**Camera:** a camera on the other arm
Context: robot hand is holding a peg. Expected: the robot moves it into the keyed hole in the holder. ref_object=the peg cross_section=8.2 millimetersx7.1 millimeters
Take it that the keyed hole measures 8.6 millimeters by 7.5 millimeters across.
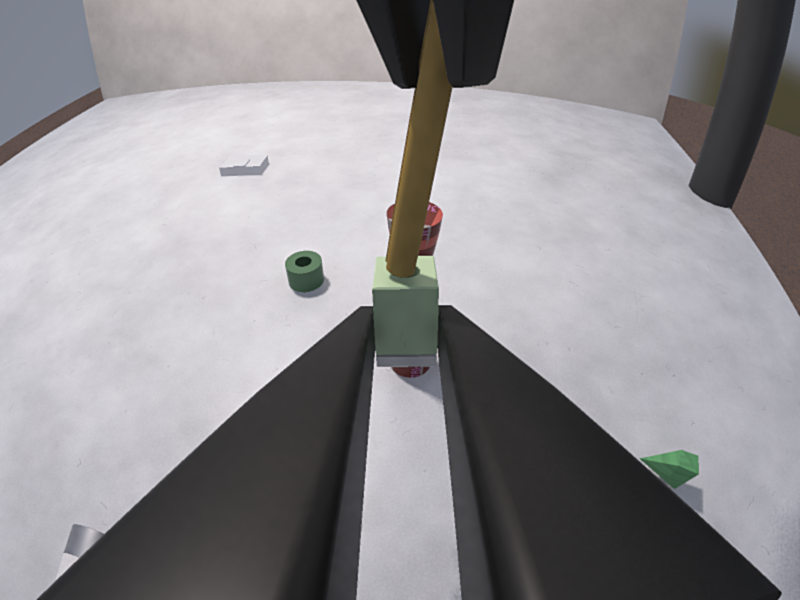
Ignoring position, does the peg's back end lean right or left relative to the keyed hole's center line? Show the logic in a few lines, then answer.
Tip at x=400, y=269
50 mm back along its center line: x=439, y=59
If it were straight, that would be at x=395, y=55
The difference has a component of 43.3 px right
At about 4.93 px/mm, that's 43.3 / 4.93 = 8.8 mm
Its back end leans asin(8.8 / 50) = 10° that way, so its tip points left
=> Right
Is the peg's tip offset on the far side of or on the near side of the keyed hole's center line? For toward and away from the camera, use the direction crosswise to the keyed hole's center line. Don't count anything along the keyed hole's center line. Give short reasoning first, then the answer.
Tip at x=400, y=269, keyed hole at x=405, y=270
Gap along the axis ≈ 1.4 mm
Pushed straight in, it lands at x=400, y=274
Its miss has a component of 4.4 px to the near side
Scale that way ≈ 1.83 px/mm
Offset = 4.4 / 1.83 = 2.4 mm
=> Near side
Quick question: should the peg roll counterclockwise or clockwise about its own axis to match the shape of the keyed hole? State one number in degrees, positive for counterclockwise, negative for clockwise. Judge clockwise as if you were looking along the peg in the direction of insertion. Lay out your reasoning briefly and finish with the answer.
Across its tip, its midline runs from x=389, y=261 to x=411, y=278
Matched to the keyed hole, that would run from x=400, y=261 to x=400, y=278
So it's rolled about 42° counterclockwise
=> -42
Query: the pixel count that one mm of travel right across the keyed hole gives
4.0
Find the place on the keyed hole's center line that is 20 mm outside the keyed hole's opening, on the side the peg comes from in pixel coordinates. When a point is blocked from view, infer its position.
x=404, y=193
